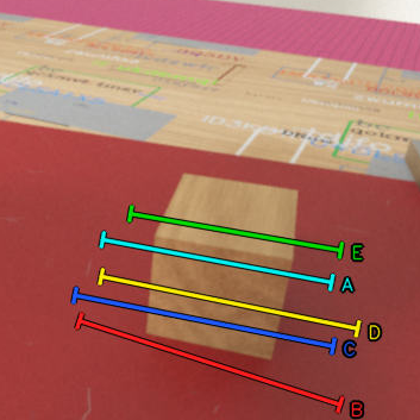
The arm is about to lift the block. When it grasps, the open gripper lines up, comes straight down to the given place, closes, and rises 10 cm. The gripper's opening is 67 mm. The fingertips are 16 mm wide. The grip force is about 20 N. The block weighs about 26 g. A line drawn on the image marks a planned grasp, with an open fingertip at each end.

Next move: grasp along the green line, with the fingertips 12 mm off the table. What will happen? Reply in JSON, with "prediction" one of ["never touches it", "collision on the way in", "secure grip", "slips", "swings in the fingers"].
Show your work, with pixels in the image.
Open fingertips: (130, 213) and (340, 250)
Way in: clear.
The fingers overlap it by 19 mm from their tips.
Width at the pads: 33 mm
Once gripped, the pads press on it head-on.
Weight: about 26 g
Center of mass: (224, 259), 20 mm horizontally from the middle of where it's gripped
The pads can hold that.
Answer: {"prediction": "secure grip"}
